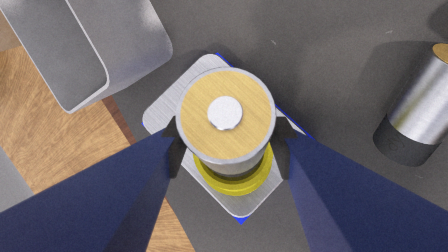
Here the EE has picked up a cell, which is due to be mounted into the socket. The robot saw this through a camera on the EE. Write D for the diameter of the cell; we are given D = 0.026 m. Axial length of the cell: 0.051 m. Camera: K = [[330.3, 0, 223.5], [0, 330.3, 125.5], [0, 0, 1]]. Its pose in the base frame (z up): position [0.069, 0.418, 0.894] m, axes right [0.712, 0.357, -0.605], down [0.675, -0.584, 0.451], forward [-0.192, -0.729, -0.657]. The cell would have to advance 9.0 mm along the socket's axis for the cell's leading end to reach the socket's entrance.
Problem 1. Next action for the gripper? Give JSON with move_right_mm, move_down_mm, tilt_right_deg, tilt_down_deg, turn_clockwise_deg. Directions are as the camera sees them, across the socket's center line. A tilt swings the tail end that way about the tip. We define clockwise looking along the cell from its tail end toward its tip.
{"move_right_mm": 0.0, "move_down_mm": 0.2, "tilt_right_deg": 0, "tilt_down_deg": 0, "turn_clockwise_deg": 0}
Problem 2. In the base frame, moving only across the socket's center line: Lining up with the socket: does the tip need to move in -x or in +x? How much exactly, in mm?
0.1 mm +x
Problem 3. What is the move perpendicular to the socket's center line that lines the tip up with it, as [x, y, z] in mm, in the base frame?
[0.1, -0.1, 0.1]
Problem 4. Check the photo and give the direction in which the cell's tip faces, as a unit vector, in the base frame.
[0.00, -0.82, -0.58]
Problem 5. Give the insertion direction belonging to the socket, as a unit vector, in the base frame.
[0.00, -0.82, -0.58]
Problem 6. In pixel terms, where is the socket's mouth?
[232, 148]
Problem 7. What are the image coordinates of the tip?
[232, 144]
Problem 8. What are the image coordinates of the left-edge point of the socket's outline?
[201, 148]
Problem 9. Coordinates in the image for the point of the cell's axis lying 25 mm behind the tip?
[229, 132]
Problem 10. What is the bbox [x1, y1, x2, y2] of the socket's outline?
[201, 117, 264, 180]
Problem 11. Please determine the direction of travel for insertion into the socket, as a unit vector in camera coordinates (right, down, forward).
[0.06, 0.22, 0.97]
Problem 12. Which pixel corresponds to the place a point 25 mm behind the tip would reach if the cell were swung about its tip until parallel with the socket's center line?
[229, 132]
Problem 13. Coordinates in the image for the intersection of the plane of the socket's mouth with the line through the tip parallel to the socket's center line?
[232, 148]
